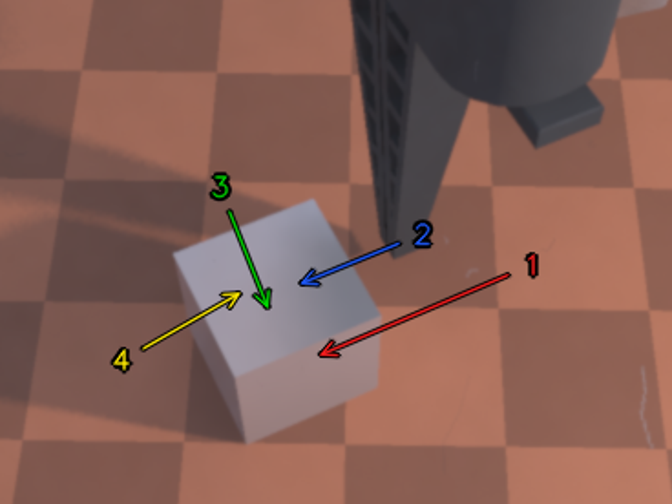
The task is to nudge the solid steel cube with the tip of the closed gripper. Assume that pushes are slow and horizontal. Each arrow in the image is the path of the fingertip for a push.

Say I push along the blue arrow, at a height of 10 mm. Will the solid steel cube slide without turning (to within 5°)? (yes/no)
no

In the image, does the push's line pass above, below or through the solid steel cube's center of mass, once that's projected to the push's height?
Above it

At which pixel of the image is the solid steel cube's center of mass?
[279, 323]

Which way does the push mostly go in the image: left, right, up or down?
left
